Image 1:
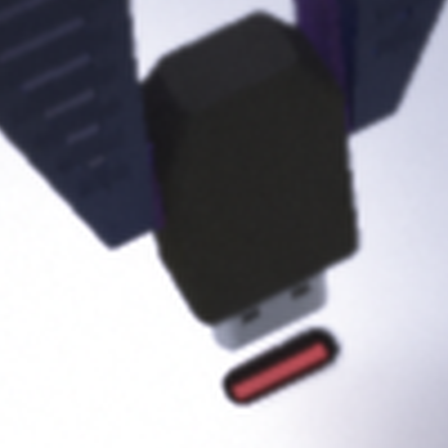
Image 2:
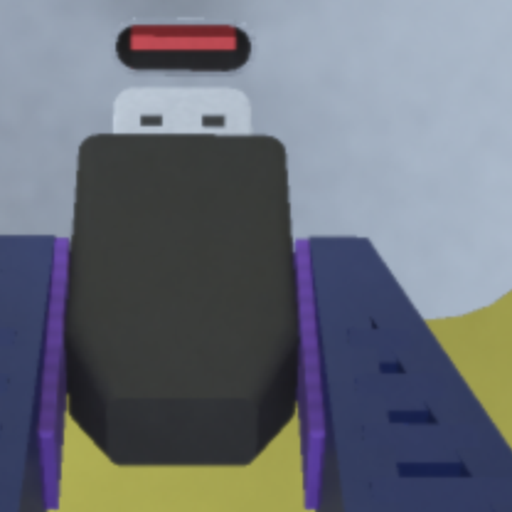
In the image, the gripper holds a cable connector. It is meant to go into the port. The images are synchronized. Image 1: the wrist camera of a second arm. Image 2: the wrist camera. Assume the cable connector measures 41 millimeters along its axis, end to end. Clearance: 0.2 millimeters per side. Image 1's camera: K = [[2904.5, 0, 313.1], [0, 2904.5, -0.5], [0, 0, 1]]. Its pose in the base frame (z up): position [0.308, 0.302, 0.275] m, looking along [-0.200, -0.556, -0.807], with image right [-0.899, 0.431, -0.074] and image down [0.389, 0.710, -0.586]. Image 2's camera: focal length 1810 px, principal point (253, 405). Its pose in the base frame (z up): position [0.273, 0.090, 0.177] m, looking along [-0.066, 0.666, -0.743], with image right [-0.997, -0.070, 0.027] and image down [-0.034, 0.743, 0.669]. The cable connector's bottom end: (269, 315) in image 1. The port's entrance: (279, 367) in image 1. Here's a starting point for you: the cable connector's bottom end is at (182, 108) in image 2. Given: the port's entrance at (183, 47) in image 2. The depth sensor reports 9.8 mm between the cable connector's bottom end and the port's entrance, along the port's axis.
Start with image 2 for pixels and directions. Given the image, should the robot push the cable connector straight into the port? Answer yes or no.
Yes. It's lined up and straight, so guide it straight in.
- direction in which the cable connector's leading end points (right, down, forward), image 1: [0.07, 0.59, 0.81]
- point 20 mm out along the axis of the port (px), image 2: (183, 177)
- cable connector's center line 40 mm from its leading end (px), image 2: (182, 427)
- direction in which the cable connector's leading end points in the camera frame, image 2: [-0.03, -0.67, 0.74]
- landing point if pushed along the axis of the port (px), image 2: (182, 47)
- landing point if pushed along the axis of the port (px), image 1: (278, 367)
